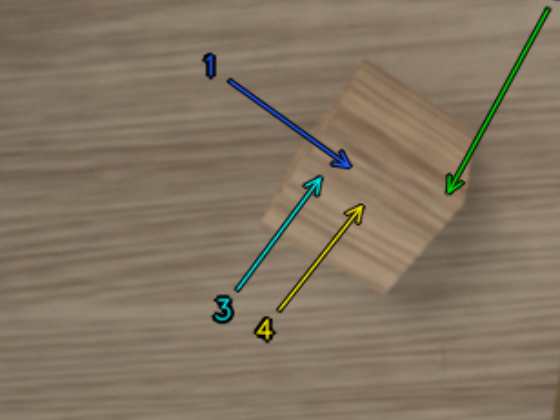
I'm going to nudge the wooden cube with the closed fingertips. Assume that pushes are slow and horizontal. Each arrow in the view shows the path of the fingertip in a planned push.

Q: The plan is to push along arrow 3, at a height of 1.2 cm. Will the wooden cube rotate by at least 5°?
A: Yes
